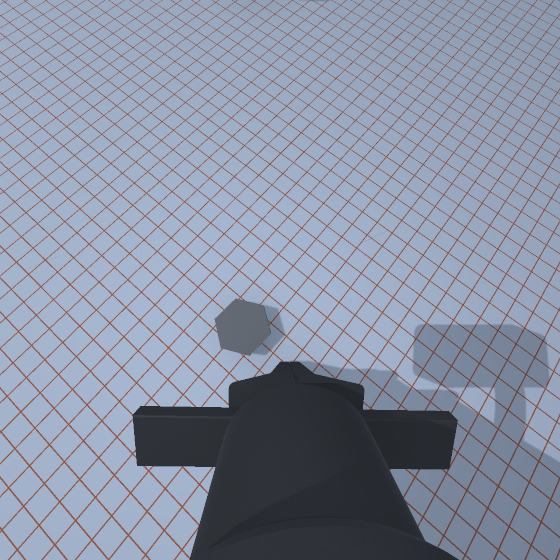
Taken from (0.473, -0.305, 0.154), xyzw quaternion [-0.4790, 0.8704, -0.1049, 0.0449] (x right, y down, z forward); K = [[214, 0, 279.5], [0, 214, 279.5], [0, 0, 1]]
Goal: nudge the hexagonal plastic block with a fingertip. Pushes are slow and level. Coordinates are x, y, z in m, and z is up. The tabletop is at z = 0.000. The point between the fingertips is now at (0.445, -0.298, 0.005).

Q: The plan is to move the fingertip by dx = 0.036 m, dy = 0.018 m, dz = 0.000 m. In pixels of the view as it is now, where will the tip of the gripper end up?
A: (237, 339)

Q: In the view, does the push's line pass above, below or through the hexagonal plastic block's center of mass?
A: Below it

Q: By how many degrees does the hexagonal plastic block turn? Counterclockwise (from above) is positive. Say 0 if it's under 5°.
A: -42

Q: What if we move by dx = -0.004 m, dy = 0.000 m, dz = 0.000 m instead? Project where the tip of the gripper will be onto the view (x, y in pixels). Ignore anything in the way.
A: (292, 378)

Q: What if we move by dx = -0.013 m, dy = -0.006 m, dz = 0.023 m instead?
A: (314, 397)

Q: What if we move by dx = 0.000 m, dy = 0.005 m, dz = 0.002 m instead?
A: (282, 378)
